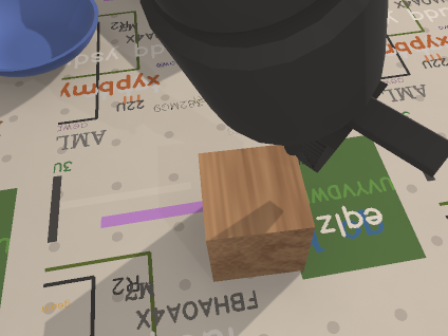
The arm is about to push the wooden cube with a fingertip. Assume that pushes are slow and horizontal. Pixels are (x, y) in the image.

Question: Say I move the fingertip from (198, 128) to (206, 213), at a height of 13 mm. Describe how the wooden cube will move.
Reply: It slides, and turns counterclockwise by about 40° (seen from above).
